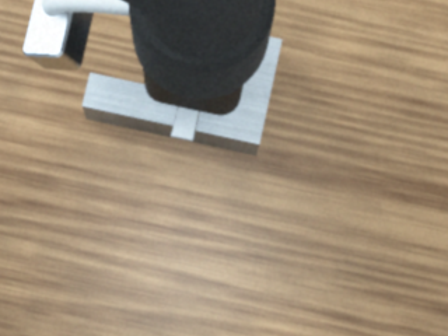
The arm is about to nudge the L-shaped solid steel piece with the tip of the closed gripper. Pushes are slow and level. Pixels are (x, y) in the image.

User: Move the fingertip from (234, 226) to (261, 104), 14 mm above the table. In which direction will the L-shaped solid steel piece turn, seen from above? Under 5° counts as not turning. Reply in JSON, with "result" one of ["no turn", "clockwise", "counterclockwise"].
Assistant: {"result": "counterclockwise"}
